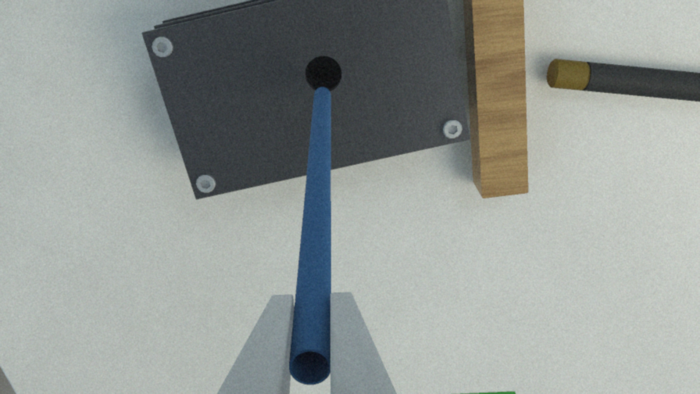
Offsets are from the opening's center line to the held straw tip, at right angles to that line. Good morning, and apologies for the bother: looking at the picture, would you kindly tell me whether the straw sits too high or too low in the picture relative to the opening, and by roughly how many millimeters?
Too low, by 4 mm

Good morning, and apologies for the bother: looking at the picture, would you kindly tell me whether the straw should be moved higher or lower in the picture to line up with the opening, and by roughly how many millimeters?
Higher, by 4 mm
